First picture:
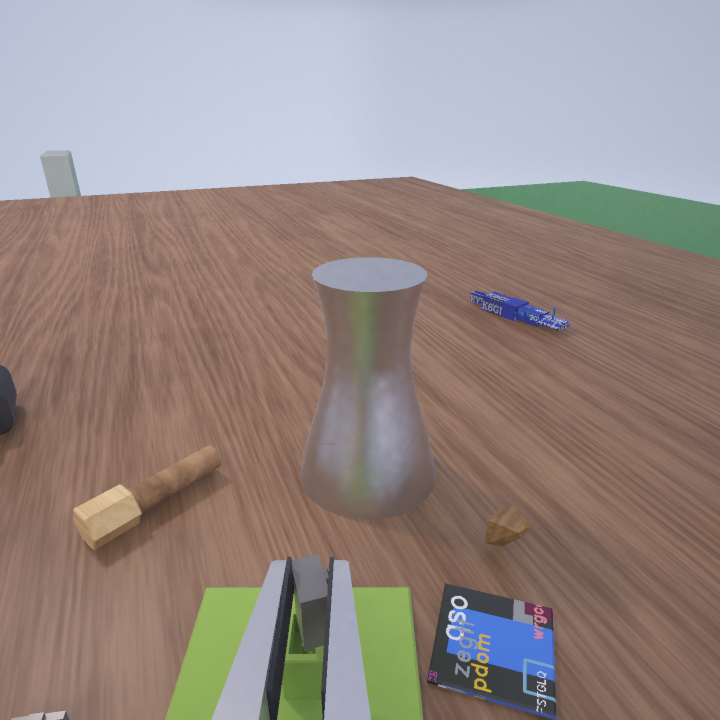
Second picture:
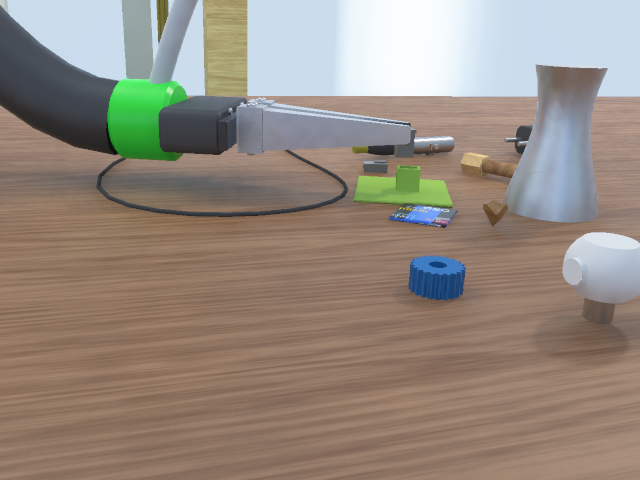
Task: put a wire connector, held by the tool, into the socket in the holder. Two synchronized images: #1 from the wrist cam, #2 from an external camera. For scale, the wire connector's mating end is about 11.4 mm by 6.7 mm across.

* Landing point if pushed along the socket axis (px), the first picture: (313, 647)
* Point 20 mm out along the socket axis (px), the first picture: (300, 581)
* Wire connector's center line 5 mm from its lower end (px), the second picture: (404, 149)
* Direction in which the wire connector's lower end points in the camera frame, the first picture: [0.00, 0.89, 0.45]

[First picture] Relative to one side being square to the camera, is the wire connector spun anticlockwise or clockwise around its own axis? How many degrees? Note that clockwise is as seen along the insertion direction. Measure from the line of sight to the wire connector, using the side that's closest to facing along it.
Anticlockwise, 9°
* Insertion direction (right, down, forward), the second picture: [-0.03, 0.95, 0.32]

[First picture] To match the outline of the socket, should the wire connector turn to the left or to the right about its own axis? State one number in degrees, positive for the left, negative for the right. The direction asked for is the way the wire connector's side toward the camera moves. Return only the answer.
17

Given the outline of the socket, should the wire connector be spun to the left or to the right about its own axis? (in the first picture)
Left

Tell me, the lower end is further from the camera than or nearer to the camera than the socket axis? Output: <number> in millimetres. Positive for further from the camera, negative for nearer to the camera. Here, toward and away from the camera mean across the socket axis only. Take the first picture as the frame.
-4.5

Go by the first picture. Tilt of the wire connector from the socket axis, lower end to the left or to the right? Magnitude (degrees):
0°

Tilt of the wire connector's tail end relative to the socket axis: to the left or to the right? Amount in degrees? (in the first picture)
0°
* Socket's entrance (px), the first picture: (304, 633)

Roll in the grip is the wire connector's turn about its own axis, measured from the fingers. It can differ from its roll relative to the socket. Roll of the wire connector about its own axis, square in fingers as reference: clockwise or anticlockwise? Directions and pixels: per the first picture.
Anticlockwise
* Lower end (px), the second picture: (403, 156)
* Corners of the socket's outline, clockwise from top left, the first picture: (293, 614), (318, 614), (315, 653), (288, 653)
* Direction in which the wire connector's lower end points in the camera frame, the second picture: [-0.03, 0.95, 0.32]
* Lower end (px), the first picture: (312, 628)
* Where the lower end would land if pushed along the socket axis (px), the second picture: (402, 167)
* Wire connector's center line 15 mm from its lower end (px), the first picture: (310, 587)

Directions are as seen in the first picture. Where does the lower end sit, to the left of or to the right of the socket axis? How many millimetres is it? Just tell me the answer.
Right, 2.3 mm
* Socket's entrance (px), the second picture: (408, 167)
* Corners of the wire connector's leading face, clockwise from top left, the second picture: (393, 155), (409, 155), (413, 157), (396, 157)
